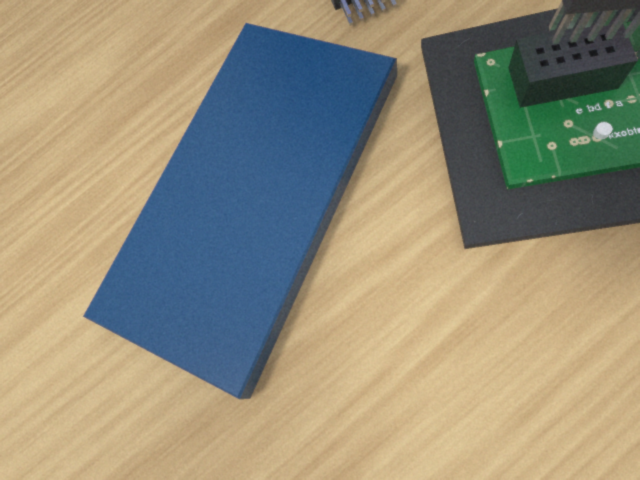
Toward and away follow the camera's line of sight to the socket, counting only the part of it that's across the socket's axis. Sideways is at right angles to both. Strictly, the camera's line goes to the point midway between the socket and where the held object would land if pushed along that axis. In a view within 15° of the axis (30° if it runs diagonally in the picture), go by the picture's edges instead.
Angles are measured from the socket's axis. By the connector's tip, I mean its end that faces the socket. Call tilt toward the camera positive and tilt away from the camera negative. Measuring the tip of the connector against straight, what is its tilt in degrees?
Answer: +4°
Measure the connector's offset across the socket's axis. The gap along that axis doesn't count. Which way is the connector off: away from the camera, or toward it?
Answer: toward
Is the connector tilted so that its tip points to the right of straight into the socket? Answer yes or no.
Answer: no
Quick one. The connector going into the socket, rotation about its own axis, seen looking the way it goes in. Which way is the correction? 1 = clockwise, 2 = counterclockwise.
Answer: 2
